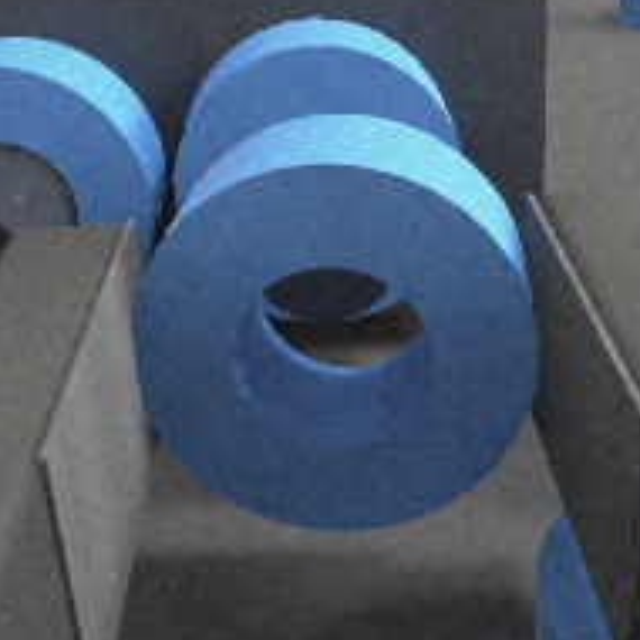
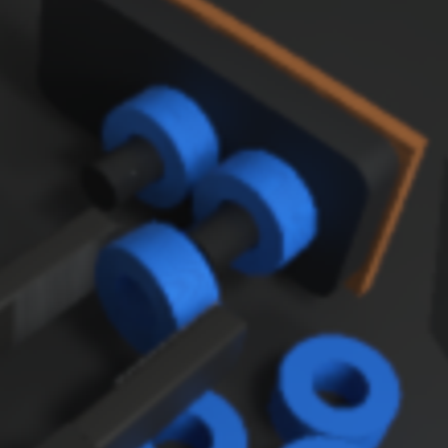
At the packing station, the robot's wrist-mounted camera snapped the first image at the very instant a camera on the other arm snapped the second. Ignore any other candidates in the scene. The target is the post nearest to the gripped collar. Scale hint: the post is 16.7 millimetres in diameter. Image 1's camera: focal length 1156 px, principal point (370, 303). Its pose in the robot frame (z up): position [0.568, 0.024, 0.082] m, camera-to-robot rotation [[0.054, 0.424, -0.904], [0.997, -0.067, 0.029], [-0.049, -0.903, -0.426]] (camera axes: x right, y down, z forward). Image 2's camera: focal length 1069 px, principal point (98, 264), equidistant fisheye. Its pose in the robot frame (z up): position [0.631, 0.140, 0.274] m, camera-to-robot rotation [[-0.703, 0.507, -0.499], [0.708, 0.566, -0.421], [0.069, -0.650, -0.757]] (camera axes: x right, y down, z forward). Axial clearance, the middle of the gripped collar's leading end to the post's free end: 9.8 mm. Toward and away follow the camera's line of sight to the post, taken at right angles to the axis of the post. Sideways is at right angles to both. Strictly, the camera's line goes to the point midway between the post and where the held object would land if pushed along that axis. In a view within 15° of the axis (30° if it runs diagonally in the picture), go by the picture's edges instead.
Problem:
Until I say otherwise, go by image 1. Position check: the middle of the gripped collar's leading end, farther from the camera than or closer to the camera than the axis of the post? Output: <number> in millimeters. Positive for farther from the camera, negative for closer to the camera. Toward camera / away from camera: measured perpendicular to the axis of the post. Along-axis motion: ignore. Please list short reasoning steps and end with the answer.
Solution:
Image 1: leading end at (345, 289), post at (324, 255)
Image 2: leading end at (176, 279), post at (192, 259)
Let g be the gap along the axis, d the offset away from image 1's camera, and s the offset to the right in image 1
s ≈ 2.1 mm
In image 1 it looks 3.6 mm out along the axis: 0.39 g + 0.92 d - 0.02 s = 3.6
In image 2 it looks 7.5 mm out along the axis: 0.83 g + 0.51 d - 0.24 s = 7.5
Solving: g = 9.8 mm, d = -0.2 mm
Answer: -0.2
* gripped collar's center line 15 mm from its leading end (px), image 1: (333, 354)
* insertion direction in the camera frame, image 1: [-0.05, -0.42, 0.90]
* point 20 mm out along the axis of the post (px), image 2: (147, 293)
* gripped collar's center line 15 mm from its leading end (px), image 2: (138, 301)
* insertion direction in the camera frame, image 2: [0.70, -0.51, 0.50]
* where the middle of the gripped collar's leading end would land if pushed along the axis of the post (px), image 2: (197, 262)
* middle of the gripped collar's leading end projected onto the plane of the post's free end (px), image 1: (342, 253)
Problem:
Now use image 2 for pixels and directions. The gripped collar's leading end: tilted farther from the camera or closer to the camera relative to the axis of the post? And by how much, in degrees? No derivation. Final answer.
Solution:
closer, 2 deg
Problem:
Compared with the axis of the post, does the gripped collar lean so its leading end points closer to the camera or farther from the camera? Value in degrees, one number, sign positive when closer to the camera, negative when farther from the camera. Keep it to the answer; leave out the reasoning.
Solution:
2
